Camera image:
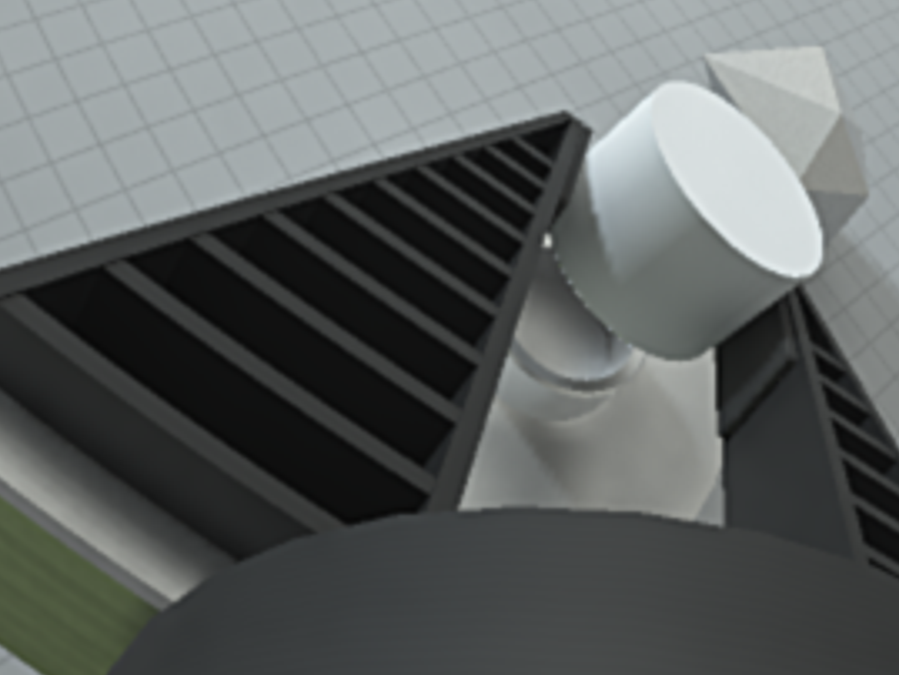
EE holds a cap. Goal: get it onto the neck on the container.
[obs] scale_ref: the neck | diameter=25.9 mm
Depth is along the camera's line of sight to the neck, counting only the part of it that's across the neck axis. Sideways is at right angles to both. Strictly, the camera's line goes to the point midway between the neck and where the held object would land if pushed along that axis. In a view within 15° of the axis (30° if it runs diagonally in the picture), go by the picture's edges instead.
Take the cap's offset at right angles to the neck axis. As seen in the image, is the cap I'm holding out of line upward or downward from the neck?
downward
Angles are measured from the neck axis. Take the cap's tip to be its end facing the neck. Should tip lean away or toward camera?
away
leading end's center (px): (633, 265)
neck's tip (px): (571, 311)
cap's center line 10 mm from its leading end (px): (685, 222)
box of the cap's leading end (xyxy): [544, 173, 714, 362]
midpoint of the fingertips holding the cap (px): (654, 231)
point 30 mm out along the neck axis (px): (680, 204)
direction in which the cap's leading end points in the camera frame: [-0.68, 0.59, 0.43]
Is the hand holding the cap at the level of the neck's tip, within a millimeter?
no
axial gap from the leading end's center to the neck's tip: 16.6 mm
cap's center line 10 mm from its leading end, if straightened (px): (671, 227)
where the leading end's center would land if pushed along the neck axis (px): (576, 319)
